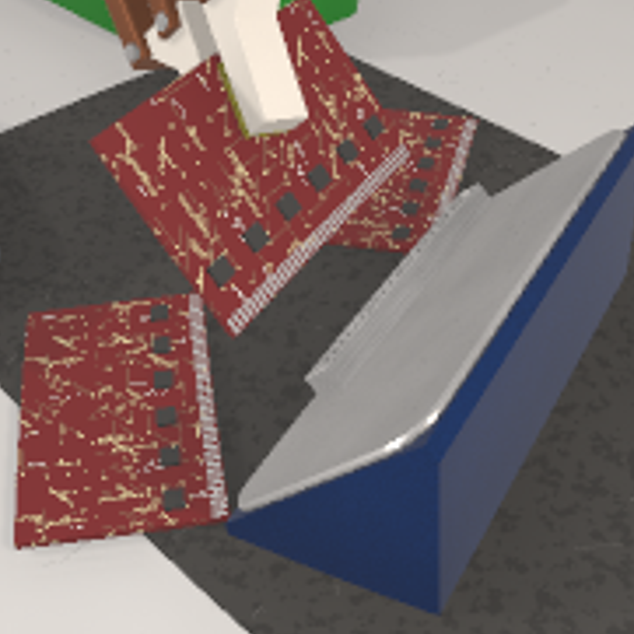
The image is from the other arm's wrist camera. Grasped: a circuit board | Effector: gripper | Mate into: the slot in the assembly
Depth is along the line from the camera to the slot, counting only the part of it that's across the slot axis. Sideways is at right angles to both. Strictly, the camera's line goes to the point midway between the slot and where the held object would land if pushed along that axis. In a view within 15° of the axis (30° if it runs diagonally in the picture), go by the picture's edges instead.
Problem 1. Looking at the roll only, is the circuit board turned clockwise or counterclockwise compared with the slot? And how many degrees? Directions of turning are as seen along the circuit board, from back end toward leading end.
0°
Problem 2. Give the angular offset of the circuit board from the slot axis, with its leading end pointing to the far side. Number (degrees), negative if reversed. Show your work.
If it were straight, the circuit board would be seen about 83° from end-on
It's seen about 80° from end-on
Its back end leans 83 - 80 = 3° to the near side, so its leading end points to the far side
Answer: 3
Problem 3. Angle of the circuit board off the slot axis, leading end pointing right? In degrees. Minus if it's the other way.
-3
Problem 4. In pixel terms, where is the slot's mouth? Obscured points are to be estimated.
[399, 269]
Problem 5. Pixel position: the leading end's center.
[331, 235]
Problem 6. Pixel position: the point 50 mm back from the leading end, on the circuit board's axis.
[211, 61]
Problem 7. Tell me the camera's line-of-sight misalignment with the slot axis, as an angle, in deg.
79°
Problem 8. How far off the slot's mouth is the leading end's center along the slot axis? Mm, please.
21.9 mm
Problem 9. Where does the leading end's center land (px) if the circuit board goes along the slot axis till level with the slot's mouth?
[388, 306]
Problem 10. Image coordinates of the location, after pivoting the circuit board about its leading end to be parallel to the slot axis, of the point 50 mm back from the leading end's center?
[202, 68]
